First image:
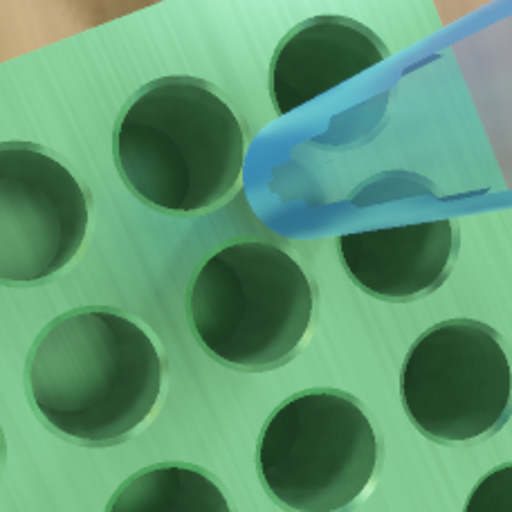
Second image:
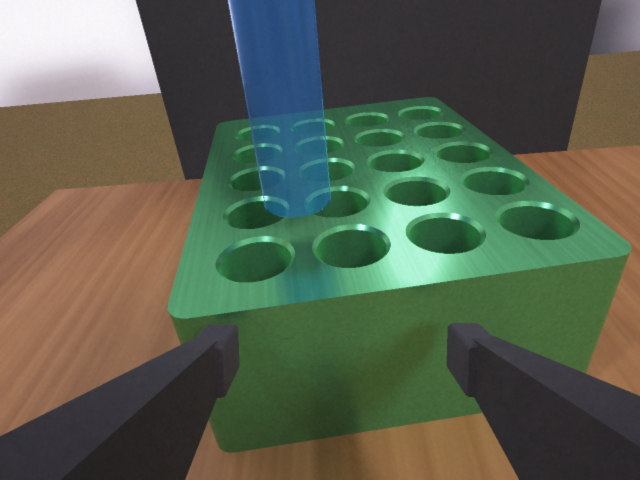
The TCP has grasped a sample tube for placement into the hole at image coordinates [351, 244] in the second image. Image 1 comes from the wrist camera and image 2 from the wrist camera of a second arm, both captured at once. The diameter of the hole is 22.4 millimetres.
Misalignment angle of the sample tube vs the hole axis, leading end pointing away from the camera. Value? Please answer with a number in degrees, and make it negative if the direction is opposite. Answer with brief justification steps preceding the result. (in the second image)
If it were straight, the sample tube would be seen about 63° from end-on
It's seen about 63° from end-on
Its rear end leans 63 - 63 = 0°
Final answer: 0

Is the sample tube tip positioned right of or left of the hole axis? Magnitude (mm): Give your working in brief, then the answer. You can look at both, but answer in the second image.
Leading end at (297, 202), hole at (351, 244)
Gap along the axis ≈ 10.5 mm
Pushed straight in, it lands at (301, 229)
Its miss has a component of 48.0 px left
Scale that way ≈ 3.04 px/mm
Offset = 48.0 / 3.04 = 15.8 mm
Final answer: left, 15.8 mm

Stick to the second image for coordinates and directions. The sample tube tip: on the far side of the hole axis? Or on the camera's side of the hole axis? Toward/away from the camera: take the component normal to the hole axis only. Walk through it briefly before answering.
Leading end at (297, 202), hole at (351, 244)
Gap along the axis ≈ 10.5 mm
Pushed straight in, it lands at (301, 229)
Its miss has a component of 19.3 px away from the camera
Scale that way ≈ 1.63 px/mm
Offset = 19.3 / 1.63 = 11.8 mm
Final answer: far side

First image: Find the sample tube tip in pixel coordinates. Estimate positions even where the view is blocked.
(303, 177)

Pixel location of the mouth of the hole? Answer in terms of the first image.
(183, 146)

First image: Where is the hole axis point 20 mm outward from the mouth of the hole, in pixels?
(205, 132)

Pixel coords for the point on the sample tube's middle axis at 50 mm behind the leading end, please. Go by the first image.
(400, 144)

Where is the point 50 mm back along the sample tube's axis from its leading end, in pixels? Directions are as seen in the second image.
(276, 36)

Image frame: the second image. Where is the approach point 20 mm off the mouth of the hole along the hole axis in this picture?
(347, 187)

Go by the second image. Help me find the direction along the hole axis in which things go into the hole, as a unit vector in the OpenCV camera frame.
[0.09, 0.84, 0.54]

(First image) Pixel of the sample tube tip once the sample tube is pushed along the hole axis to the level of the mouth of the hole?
(287, 182)
